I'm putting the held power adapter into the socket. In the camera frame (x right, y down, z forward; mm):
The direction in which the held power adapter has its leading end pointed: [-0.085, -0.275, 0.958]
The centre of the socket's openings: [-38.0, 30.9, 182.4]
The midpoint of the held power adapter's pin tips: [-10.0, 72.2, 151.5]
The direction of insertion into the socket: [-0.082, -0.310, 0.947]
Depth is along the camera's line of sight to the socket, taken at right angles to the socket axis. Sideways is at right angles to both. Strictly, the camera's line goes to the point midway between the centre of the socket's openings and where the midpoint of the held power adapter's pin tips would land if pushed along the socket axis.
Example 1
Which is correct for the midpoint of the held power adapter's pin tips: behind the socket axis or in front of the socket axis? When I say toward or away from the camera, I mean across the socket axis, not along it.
behind

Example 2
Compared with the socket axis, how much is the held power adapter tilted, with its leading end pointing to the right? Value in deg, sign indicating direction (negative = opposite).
0

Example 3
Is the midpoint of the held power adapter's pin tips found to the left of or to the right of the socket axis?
right
